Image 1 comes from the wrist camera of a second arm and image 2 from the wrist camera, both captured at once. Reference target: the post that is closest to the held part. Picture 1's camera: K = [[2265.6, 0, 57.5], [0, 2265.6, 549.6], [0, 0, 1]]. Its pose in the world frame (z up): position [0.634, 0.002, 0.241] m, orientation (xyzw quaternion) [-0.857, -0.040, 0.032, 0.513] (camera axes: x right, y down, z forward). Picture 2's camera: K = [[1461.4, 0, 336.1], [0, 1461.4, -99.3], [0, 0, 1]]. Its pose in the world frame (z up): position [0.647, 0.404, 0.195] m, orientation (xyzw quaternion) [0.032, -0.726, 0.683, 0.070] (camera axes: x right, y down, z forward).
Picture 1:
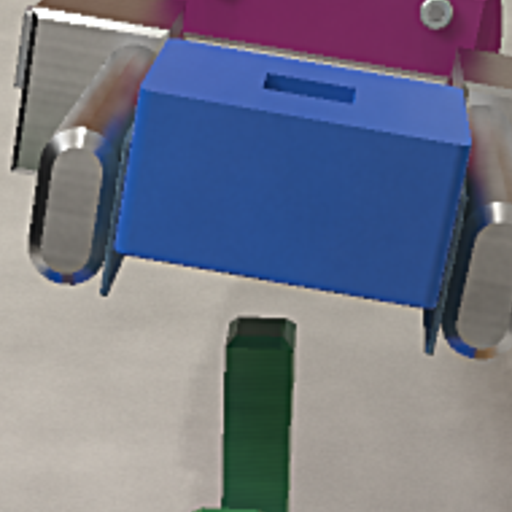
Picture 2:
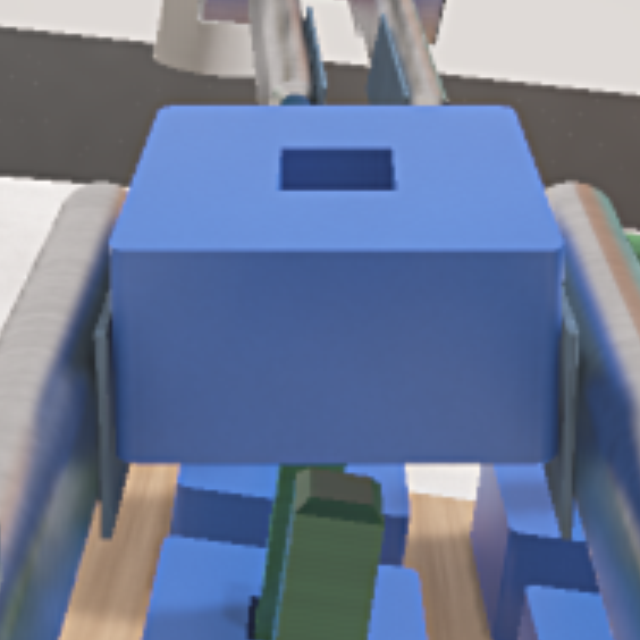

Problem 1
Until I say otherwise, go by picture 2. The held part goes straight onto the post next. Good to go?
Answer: Not yet. Swing the held part's top 7.8 degrees right and 7.4 degrees away from the camera, pivoting on its lower end. Move the held part 2.3 mm right and 1.7 mm toward the camera. Then slide it straight on.
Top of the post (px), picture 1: (261, 326)
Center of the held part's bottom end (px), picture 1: (280, 243)
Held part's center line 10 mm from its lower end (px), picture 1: (295, 163)
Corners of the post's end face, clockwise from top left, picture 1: (239, 316), (286, 318), (284, 336), (235, 334)
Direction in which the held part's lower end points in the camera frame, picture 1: [-0.15, 0.91, 0.38]
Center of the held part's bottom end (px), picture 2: (336, 357)
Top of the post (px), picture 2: (341, 486)
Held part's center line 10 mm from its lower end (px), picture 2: (336, 260)
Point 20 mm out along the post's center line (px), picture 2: (371, 283)
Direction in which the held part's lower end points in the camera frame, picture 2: [0.00, 0.98, 0.18]
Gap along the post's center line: 11.7 mm
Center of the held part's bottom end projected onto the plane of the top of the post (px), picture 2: (319, 474)
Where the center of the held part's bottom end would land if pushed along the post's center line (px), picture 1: (277, 332)

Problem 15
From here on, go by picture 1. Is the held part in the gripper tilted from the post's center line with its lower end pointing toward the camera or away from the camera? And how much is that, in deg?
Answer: 6.5 degrees toward
